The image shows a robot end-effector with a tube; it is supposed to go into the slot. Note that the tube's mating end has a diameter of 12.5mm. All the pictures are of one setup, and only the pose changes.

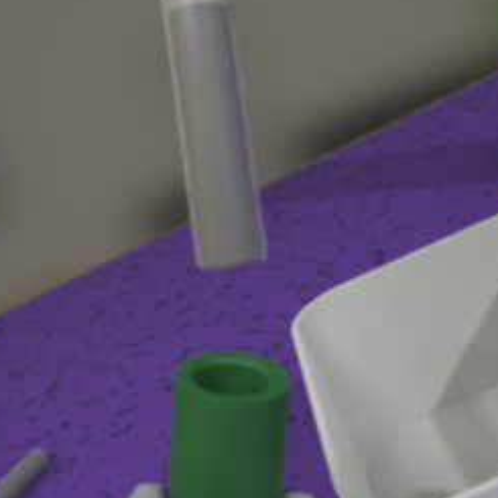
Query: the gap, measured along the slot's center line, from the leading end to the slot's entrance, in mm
23.4 mm

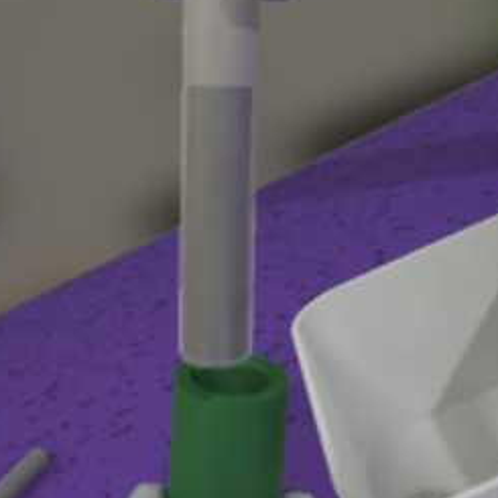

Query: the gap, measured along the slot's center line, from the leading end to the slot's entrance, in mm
8.9 mm

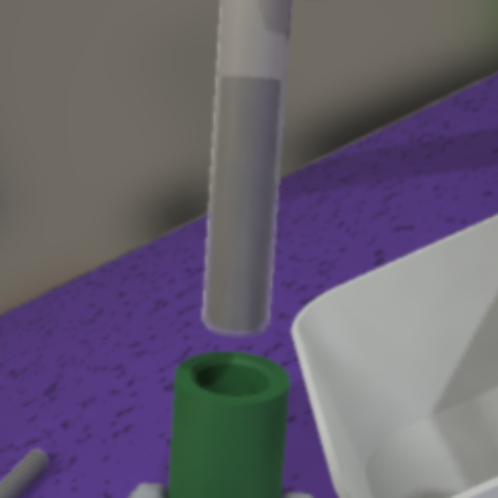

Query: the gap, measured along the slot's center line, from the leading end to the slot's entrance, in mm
9.9 mm

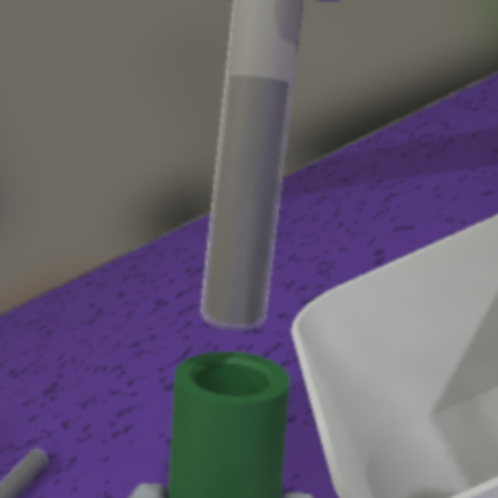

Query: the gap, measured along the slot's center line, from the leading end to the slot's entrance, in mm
9.8 mm

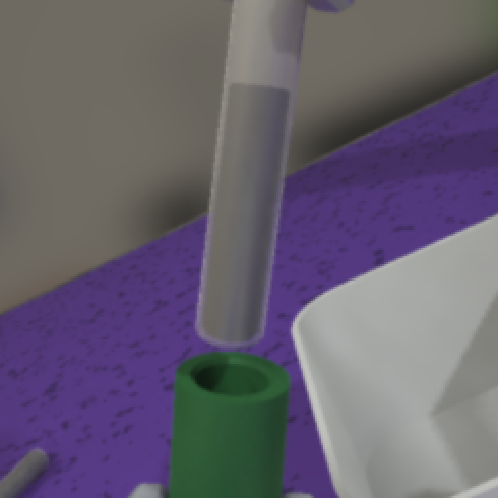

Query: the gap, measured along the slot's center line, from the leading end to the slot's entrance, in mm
8.6 mm

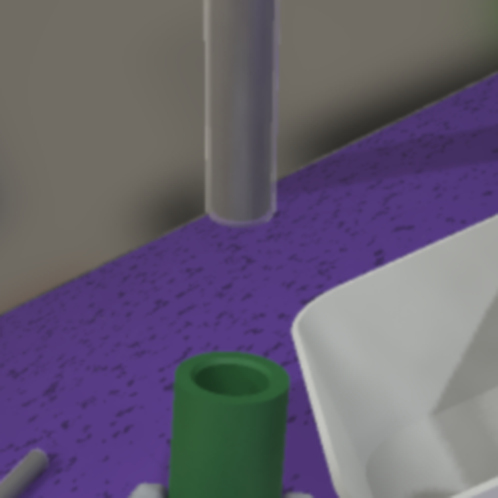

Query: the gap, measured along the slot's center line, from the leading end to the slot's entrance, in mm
31.0 mm

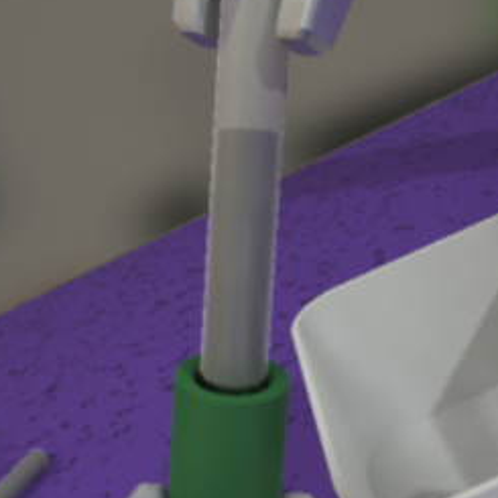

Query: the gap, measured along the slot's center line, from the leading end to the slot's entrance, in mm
0.2 mm

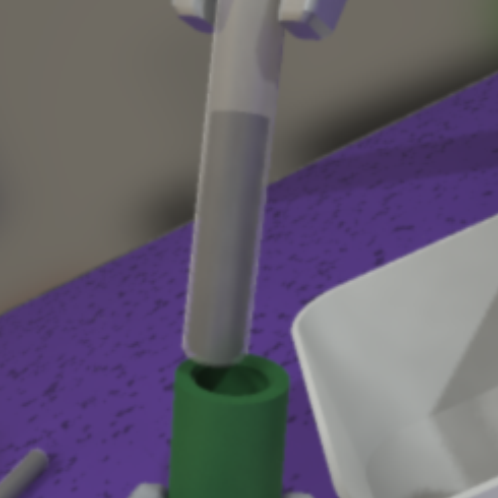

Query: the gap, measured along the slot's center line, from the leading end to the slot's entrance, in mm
3.0 mm
